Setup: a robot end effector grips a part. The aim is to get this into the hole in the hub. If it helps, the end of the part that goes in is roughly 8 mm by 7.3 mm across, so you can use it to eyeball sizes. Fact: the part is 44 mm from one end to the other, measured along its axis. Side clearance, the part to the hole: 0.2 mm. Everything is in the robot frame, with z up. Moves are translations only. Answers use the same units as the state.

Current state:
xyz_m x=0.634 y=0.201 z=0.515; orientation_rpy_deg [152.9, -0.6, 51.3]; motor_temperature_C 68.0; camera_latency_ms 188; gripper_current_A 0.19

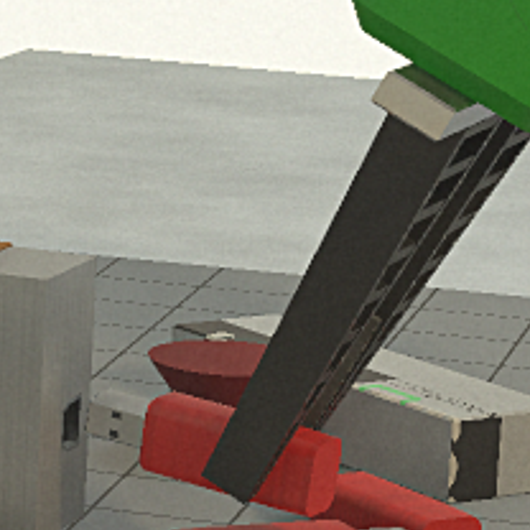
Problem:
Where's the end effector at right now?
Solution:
x=0.634 y=0.201 z=0.515
